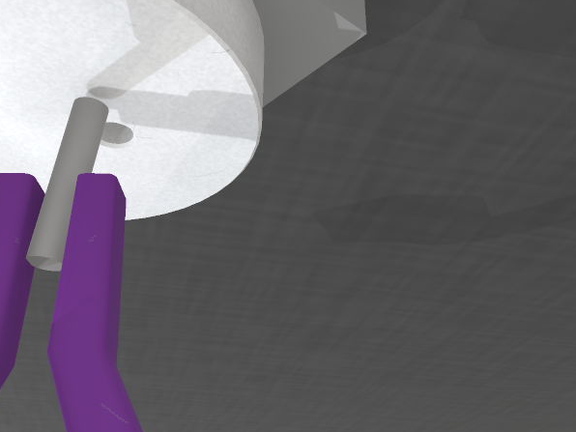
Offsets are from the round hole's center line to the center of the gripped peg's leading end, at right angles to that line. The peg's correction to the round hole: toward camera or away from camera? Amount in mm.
Away from camera, 10.6 mm.

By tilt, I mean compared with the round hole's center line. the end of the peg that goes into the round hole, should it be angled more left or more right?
left

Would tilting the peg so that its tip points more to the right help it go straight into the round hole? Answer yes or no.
no

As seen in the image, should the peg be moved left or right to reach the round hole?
Right

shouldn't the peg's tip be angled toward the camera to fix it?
no

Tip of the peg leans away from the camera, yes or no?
No

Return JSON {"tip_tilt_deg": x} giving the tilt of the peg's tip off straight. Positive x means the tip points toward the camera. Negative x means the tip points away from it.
{"tip_tilt_deg": 5}
